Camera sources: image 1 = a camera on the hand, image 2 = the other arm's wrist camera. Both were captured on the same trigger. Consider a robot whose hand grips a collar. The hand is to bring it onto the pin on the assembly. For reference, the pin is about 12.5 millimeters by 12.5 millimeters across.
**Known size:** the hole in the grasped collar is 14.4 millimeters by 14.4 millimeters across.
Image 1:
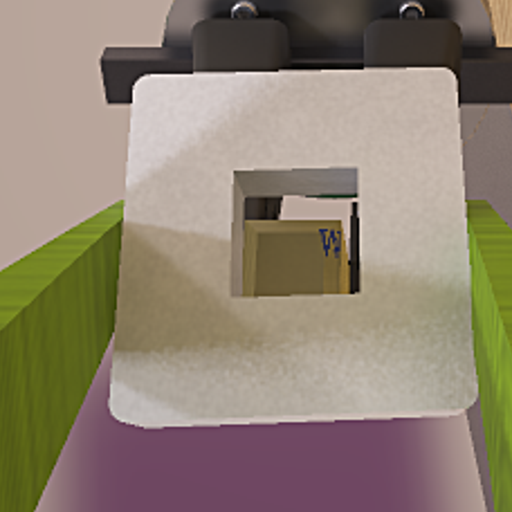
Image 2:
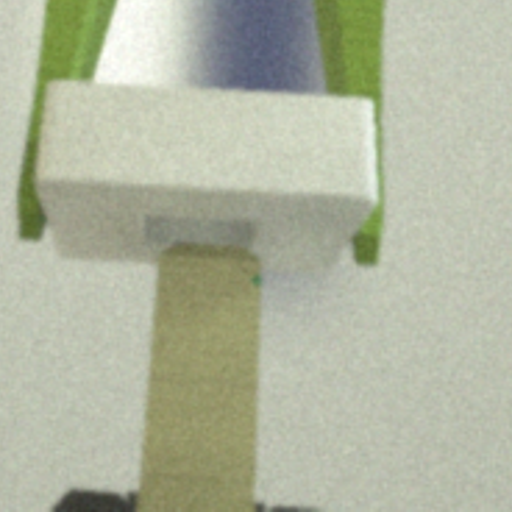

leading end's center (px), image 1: (301, 252)
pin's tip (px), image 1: (289, 265)
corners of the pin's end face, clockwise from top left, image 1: (257, 231), (324, 231), (323, 301), (253, 301)
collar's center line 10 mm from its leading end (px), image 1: (296, 233)
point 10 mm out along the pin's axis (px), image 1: (282, 248)
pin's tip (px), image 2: (210, 252)
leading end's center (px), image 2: (199, 232)
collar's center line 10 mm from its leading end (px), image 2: (202, 154)
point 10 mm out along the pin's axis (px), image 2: (215, 173)
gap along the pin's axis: 2.0 mm
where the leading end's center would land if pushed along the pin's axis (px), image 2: (198, 249)
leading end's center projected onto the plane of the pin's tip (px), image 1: (302, 255)

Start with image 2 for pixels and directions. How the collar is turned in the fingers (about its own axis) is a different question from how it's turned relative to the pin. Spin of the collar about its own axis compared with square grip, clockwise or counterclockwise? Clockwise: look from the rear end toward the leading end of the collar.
counterclockwise

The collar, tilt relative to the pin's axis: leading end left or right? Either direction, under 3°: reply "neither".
neither

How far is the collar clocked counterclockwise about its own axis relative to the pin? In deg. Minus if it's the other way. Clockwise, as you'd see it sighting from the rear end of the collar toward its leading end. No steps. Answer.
2

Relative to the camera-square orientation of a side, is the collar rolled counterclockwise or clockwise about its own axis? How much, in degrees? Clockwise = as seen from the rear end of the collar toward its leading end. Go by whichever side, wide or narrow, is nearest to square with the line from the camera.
counterclockwise, 2°

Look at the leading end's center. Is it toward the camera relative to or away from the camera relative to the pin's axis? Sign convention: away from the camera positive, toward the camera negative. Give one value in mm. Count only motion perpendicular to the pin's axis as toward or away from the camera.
-1.3
